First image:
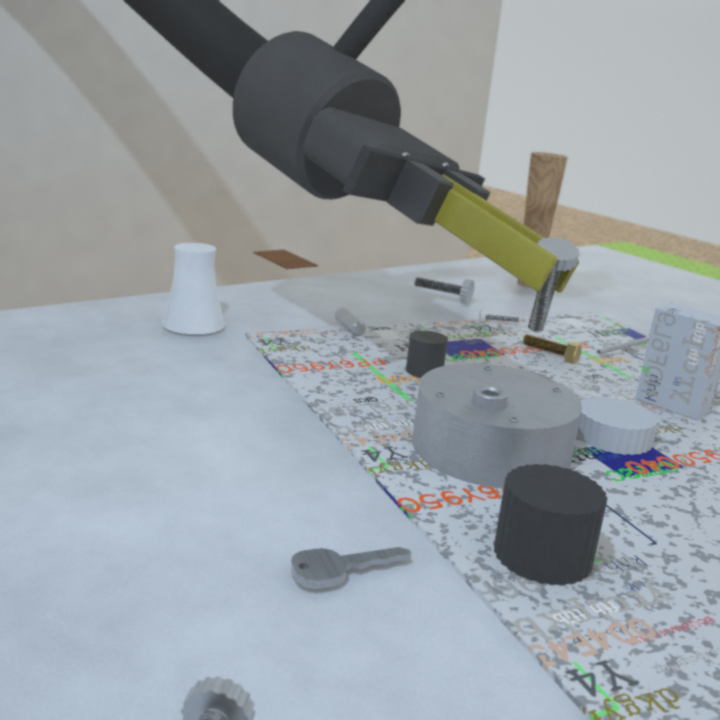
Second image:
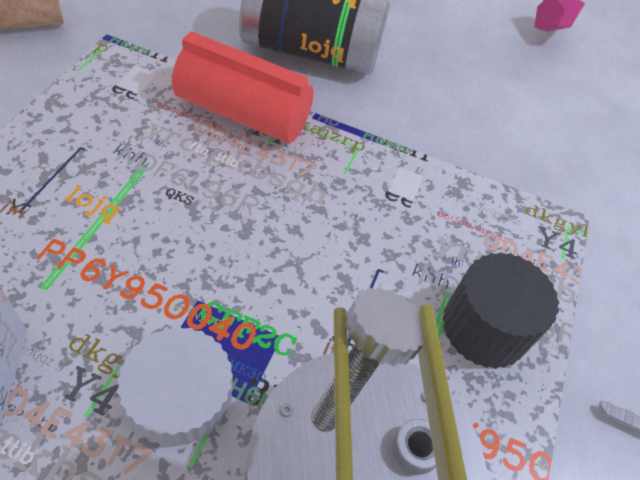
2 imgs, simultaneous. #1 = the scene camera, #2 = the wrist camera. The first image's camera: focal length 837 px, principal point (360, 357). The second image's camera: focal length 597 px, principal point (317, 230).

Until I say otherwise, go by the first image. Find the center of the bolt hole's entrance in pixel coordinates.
(490, 391)
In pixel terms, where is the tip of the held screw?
(535, 328)
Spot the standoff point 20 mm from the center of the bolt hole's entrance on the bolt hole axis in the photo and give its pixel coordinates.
(497, 350)
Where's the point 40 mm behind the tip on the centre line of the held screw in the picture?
(555, 258)
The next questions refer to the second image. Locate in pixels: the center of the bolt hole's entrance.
(421, 443)
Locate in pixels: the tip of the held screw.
(322, 420)
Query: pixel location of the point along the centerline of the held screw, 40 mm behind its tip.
(382, 331)
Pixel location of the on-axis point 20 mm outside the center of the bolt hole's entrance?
(439, 422)
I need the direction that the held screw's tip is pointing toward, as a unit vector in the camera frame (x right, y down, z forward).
[-0.35, 0.72, 0.60]
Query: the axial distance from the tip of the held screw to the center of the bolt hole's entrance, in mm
23.7 mm
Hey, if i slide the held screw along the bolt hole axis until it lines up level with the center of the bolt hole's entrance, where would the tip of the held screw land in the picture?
(313, 445)
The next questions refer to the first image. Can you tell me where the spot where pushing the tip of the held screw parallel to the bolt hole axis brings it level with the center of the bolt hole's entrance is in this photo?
(527, 373)
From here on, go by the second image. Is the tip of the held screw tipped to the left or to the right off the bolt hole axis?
left
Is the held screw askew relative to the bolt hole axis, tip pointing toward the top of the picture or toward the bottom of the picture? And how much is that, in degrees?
down, 13°
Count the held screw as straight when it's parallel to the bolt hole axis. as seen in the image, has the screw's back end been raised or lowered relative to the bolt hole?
it's been raised.
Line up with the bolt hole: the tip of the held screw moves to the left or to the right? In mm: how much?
right, 34.9 mm
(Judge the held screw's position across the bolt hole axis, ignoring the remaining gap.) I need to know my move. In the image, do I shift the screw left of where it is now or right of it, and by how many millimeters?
Right of it, 34.9 mm
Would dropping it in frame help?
No
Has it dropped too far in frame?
Yes
